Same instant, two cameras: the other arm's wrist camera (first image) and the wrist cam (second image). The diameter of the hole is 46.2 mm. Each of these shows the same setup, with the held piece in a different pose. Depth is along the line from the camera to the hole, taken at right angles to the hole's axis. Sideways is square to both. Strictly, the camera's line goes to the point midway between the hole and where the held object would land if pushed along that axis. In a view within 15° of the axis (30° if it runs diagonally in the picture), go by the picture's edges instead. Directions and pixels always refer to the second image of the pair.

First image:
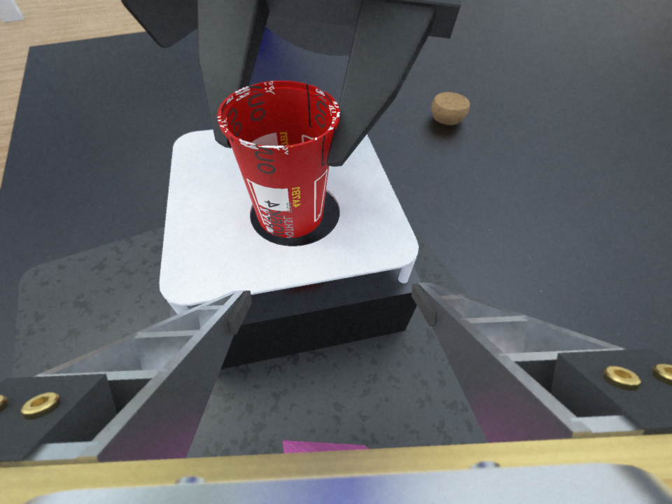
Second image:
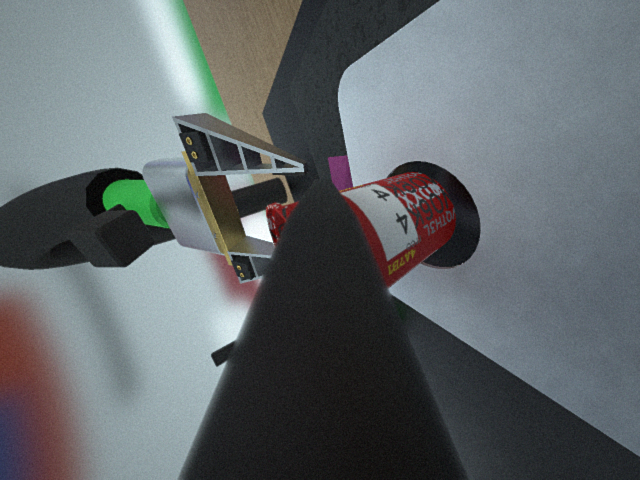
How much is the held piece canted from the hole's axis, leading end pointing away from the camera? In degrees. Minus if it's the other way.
0

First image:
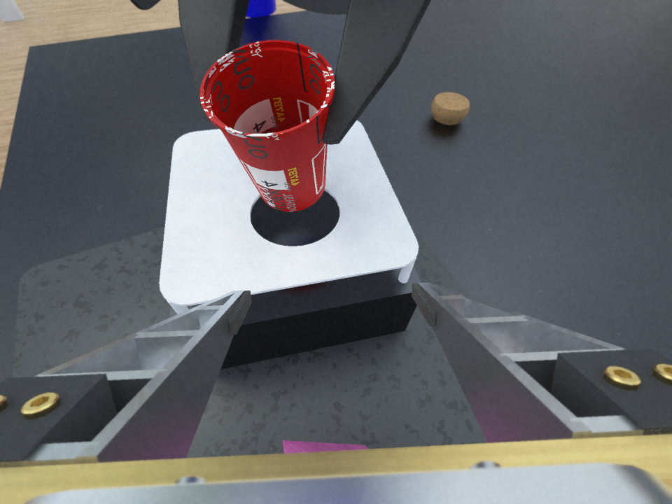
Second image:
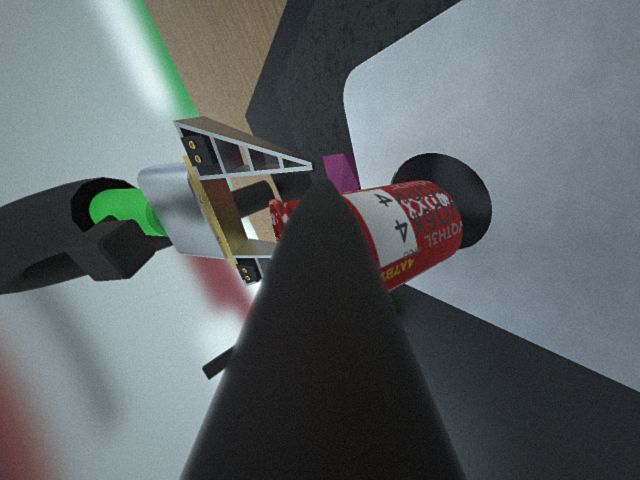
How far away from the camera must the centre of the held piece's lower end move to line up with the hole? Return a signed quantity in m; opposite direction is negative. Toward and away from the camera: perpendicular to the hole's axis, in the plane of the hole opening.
0.0042
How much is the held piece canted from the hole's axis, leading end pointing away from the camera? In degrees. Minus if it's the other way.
-6

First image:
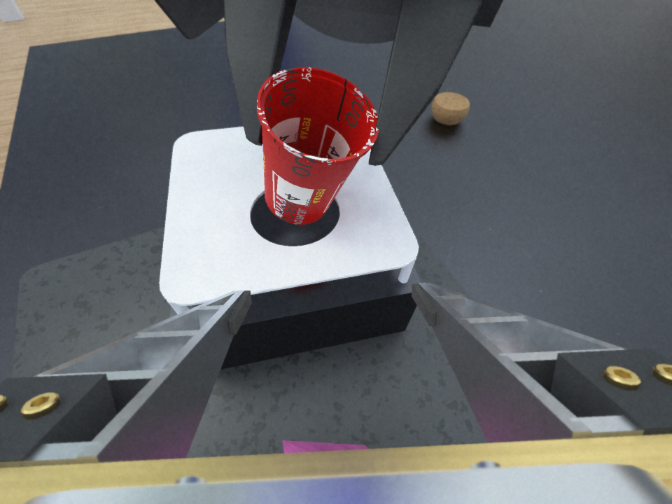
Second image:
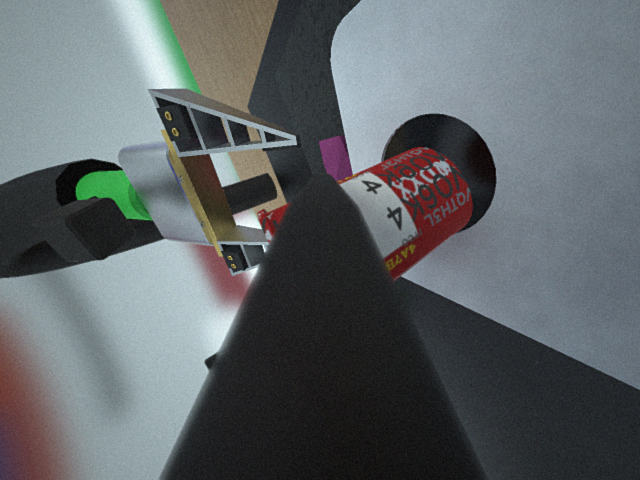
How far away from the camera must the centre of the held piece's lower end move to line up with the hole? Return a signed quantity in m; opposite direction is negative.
0.0035
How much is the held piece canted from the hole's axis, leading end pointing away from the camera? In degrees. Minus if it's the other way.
-17
